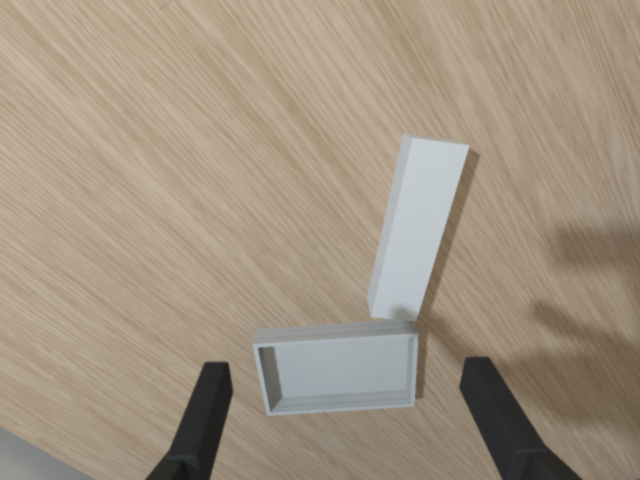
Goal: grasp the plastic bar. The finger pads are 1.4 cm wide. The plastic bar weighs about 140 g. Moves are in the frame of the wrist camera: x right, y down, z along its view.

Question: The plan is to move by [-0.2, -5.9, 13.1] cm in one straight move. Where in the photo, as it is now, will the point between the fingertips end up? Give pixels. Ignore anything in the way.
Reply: [331, 230]

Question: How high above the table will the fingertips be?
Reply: 2.1 cm

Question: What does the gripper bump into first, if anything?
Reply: The plastic bar

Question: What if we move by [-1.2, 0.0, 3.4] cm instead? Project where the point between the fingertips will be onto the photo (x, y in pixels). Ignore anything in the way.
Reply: [315, 347]

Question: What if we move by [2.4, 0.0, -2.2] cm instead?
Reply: [425, 402]

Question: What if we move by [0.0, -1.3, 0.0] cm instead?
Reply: [346, 342]

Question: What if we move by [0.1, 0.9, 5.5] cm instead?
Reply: [340, 351]
